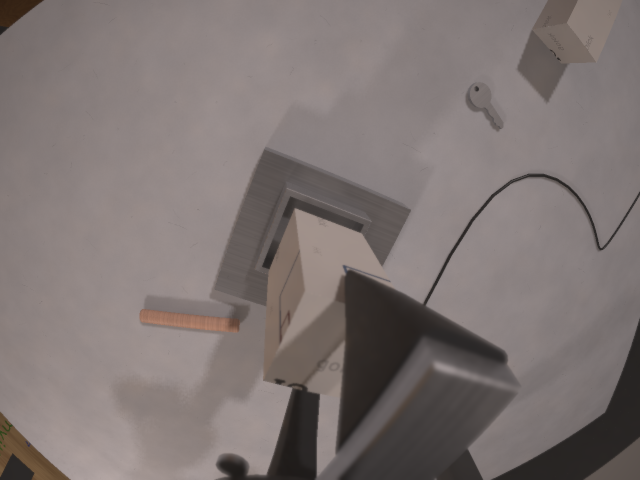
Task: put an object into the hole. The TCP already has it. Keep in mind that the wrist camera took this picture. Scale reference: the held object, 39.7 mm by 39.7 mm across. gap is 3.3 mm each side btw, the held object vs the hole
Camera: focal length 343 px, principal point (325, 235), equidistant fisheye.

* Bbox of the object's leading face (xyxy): [268, 208, 361, 292]
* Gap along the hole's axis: 12.1 mm
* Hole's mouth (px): (312, 246)
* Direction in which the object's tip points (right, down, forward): [-0.12, -0.36, 0.93]
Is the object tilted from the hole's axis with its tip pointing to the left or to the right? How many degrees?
0°
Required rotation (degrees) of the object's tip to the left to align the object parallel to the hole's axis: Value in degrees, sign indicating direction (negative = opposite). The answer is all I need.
0
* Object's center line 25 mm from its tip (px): (319, 273)
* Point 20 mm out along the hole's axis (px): (315, 260)
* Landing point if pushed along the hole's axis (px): (312, 244)
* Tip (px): (314, 252)
